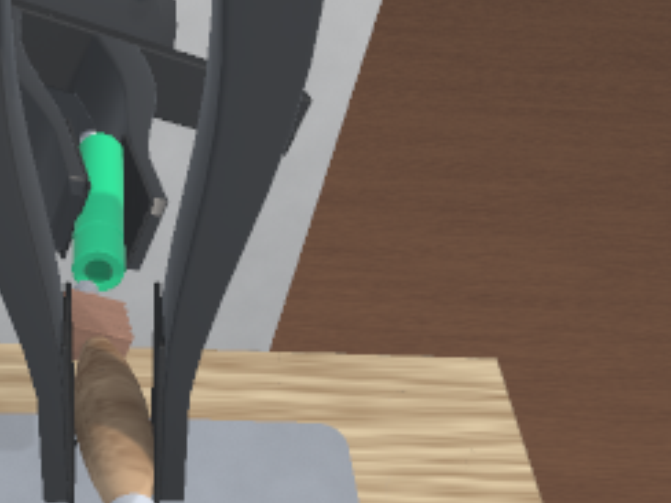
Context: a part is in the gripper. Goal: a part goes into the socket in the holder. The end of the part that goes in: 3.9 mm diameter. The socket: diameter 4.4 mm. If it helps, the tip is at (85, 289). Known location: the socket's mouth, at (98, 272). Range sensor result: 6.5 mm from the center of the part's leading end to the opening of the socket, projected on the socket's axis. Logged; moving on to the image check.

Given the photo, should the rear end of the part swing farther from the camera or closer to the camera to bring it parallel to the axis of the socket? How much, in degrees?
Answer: 5° farther

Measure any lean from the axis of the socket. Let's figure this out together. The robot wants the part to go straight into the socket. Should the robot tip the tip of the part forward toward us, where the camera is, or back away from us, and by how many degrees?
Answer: Forward toward us, 5 degrees.
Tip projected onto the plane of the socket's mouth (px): (85, 264)
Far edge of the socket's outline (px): (98, 283)

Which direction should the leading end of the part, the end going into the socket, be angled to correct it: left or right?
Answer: right
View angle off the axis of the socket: 36°
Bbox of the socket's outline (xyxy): [84, 260, 112, 283]

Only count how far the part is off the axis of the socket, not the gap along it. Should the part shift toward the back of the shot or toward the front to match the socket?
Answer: Toward the back

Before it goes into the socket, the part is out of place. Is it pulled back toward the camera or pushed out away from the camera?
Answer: Pulled back

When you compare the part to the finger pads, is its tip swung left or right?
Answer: Left

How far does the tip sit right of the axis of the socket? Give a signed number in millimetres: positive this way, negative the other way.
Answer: -2

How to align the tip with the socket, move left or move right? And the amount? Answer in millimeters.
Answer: 2 mm right
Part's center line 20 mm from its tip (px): (100, 365)
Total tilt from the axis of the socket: 9°
